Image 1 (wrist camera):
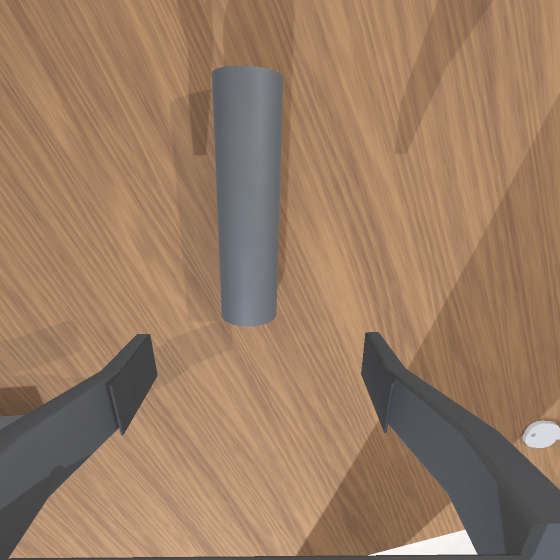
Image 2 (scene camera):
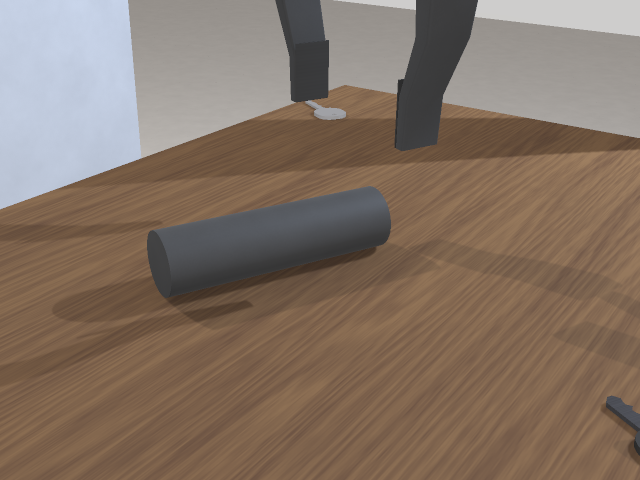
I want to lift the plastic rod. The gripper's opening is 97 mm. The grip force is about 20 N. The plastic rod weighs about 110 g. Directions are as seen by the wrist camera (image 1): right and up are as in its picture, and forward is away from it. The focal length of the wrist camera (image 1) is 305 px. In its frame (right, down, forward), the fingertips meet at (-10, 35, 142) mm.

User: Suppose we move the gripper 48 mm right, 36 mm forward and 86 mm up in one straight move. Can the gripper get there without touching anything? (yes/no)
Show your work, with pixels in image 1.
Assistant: Path of the gripper's tip: (258, 354) to (345, 192)
Height above the table: 73 mm to 9 mm
After 67 mm, a finger hits the plastic rod at (230, 262).
Answer: no
